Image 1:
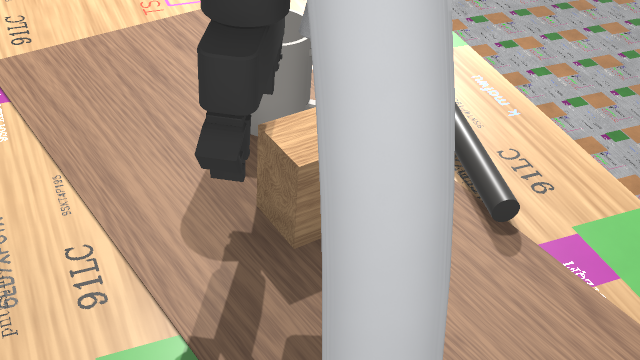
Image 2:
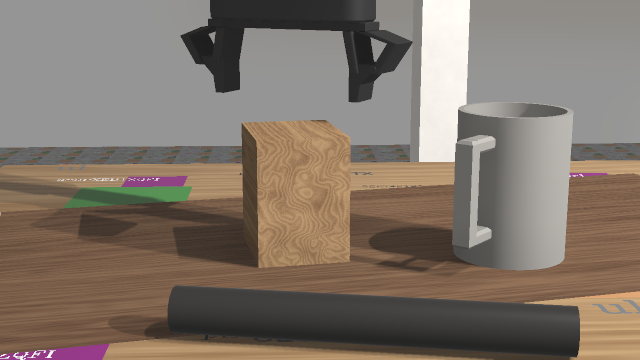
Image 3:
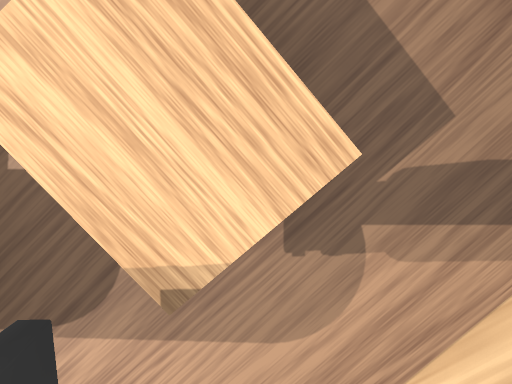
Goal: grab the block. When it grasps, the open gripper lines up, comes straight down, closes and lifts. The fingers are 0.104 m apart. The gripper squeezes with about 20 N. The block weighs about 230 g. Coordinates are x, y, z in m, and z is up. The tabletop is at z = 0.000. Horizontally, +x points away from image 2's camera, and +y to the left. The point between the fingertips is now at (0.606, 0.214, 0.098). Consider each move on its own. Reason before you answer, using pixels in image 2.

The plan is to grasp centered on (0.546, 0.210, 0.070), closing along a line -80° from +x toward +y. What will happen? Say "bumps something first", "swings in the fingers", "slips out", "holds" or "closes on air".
Open fingertips: (217, 149) and (370, 145)
Their height above the table: 0.070 m
Way in: clear.
The fingers overlap it by 0.012 m from their tips.
Width at the pads: 0.060 m
Once gripped, the pads press on it head-on.
Weight: about 230 g
Center of mass: (293, 189), 0.001 m horizontally from the middle of where it's gripped
The pads can hold that.
Answer: holds

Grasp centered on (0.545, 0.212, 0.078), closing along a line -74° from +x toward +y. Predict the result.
Open fingertips: (215, 141) and (365, 133)
Their height above the table: 0.078 m
Way in: clear.
The fingers overlap it by 0.005 m from their tips.
Width at the pads: 0.061 m
Once gripped, the pads press on it head-on.
Weight: about 230 g
Center of mass: (293, 189), 0.001 m horizontally from the middle of where it's gripped
The pads can hold that.
Answer: It's held firmly, and lifts cleanly.

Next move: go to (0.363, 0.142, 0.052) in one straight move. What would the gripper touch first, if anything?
Path of the gripper's tip: (291, 95) to (426, 256)
Height above the table: 0.098 m to 0.052 m
After 0.085 m, a finger hits the block at (248, 130).
Answer: The block
